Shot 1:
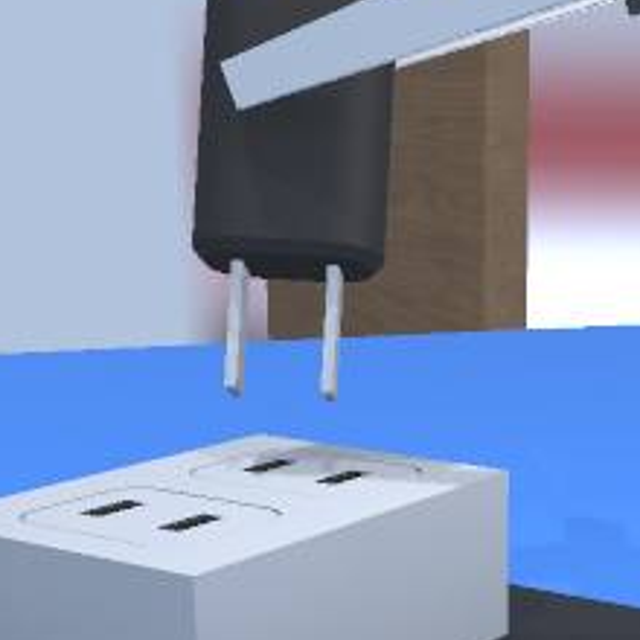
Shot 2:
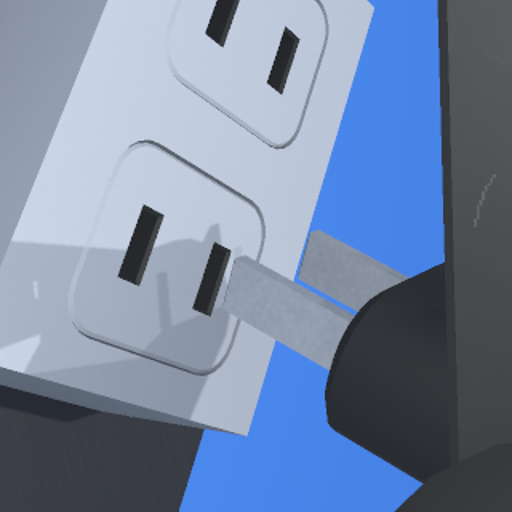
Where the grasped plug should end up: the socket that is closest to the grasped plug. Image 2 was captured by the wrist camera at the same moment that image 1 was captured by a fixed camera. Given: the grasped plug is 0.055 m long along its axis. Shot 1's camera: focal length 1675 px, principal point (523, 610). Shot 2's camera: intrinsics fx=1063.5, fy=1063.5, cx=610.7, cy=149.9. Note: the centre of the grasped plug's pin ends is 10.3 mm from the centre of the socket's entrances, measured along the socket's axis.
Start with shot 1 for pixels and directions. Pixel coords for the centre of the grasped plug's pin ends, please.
(281, 395)
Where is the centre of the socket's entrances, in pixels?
(305, 471)
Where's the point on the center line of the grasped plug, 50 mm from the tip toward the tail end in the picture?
(301, 29)
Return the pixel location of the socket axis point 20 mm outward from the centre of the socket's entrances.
(301, 322)
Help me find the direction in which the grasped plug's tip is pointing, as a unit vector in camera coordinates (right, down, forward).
[-0.05, 1.00, -0.05]
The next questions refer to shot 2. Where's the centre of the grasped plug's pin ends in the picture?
(270, 266)
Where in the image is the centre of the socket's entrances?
(178, 263)
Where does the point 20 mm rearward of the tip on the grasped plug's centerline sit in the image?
(413, 344)
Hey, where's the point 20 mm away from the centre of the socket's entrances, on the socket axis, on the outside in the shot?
(327, 279)
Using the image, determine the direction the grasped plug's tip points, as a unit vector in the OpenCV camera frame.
[-0.87, -0.40, 0.29]
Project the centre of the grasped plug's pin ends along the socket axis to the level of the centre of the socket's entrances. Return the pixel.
(196, 258)
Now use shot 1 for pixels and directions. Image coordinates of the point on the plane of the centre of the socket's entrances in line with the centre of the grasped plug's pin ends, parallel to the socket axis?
(283, 471)
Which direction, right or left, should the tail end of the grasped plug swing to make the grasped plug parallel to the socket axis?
Left
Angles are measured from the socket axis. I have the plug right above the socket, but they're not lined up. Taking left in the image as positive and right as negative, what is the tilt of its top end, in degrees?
-5°
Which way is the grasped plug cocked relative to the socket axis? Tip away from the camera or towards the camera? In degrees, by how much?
Towards, 20 degrees
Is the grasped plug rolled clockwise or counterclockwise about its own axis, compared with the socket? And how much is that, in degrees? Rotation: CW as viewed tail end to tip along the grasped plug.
Counterclockwise, 33 degrees
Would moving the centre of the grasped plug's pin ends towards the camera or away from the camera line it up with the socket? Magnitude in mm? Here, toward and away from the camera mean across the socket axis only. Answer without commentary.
Towards, 1 mm
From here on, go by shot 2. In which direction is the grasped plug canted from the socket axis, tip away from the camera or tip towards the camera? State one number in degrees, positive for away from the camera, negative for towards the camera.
-4
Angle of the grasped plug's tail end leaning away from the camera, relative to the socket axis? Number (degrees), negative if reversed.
+4
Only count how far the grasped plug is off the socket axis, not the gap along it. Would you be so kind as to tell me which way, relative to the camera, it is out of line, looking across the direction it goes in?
Away from the camera
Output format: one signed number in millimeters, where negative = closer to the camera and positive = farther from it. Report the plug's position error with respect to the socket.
3
